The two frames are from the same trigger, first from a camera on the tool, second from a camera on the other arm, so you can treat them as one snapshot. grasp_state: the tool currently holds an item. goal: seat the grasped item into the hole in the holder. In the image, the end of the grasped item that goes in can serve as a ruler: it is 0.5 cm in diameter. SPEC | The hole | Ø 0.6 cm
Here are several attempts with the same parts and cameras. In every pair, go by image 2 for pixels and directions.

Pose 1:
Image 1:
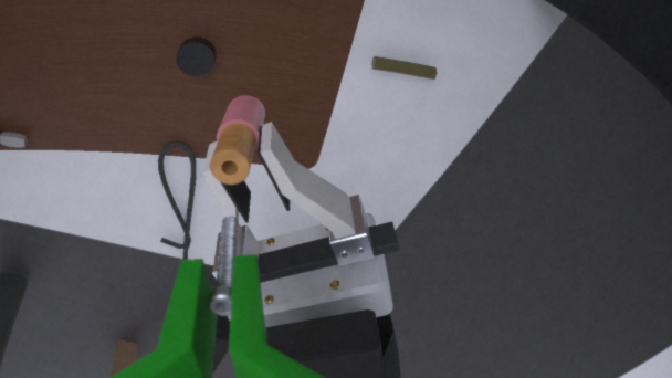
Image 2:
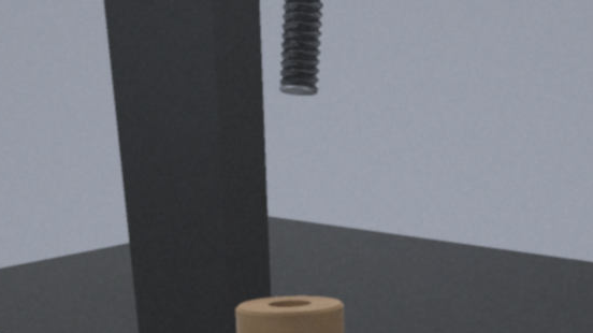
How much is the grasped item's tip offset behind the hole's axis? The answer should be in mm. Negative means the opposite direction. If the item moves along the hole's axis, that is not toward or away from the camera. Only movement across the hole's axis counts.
-5
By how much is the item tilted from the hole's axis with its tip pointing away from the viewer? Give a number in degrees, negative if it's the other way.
1
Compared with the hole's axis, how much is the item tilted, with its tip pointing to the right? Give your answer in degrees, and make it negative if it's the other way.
-5
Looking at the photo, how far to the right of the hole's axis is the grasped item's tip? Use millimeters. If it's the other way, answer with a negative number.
2
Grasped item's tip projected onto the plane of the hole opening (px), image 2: [306, 308]
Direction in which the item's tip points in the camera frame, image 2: [-0.06, 0.99, 0.15]
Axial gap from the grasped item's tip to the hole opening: 27 mm

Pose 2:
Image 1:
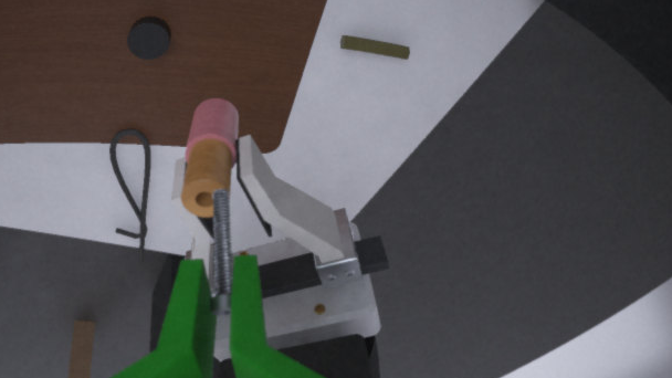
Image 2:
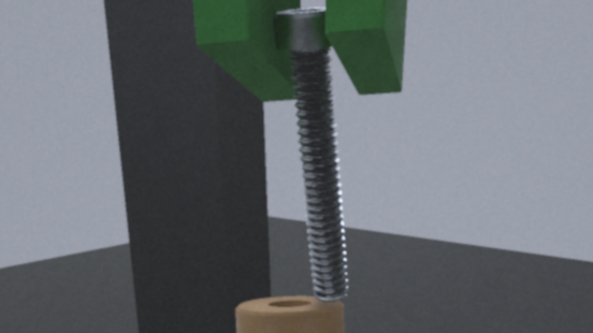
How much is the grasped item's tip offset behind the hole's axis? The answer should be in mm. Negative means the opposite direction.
1
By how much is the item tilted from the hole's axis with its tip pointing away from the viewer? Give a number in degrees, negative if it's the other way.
20
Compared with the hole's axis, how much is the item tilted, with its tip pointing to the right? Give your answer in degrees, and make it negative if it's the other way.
4
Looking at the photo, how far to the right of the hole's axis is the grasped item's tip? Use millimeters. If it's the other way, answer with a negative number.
6
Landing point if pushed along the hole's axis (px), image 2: [331, 300]
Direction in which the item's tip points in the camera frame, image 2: [0.08, 0.88, 0.47]
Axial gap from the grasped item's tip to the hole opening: 1 mm

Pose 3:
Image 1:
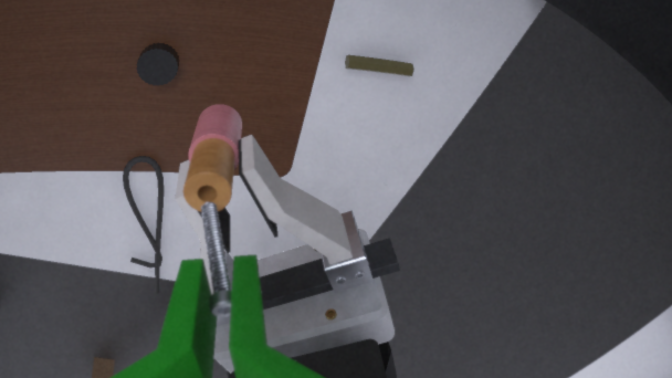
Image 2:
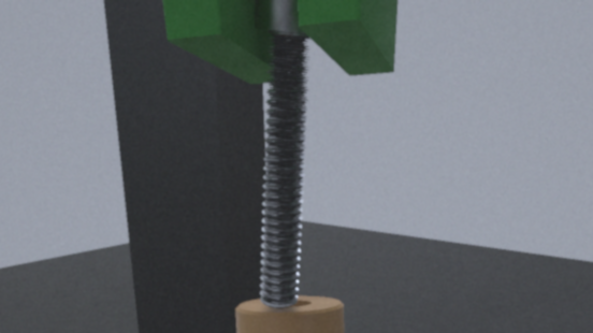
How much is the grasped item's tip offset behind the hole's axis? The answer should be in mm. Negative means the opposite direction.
-4
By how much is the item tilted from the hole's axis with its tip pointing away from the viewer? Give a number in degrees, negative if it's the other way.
16
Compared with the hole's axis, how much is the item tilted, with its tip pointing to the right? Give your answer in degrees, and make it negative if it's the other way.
-4
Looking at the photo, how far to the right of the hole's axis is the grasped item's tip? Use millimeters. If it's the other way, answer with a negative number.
-1
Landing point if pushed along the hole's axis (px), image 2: [279, 308]
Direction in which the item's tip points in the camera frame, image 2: [-0.07, 0.92, 0.40]
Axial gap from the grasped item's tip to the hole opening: 1 mm

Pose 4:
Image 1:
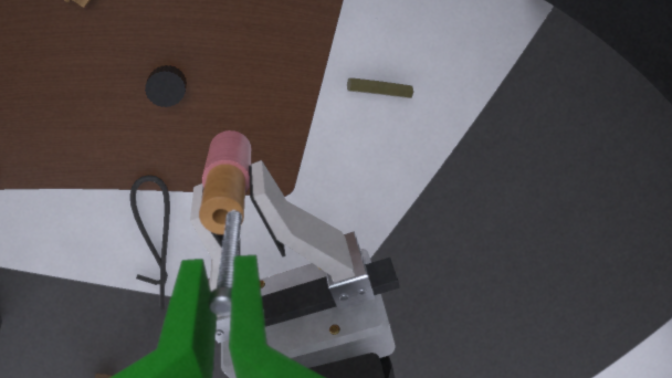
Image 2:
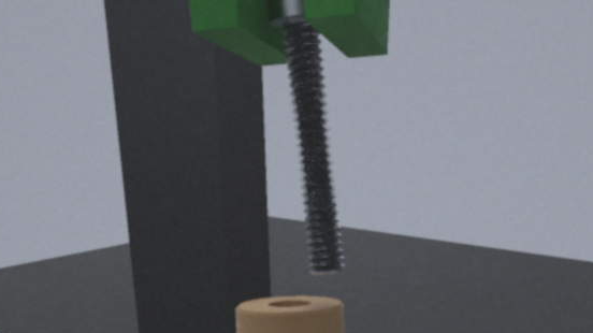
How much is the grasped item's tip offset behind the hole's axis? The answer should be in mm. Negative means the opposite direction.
1
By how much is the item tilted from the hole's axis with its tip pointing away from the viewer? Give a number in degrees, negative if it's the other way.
5
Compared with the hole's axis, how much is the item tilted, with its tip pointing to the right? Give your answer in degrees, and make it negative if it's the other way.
5
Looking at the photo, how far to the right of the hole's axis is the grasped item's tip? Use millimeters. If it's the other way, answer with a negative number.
5
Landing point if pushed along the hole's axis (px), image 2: [328, 301]
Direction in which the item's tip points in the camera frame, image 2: [0.11, 0.97, 0.23]
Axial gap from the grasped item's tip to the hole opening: 4 mm
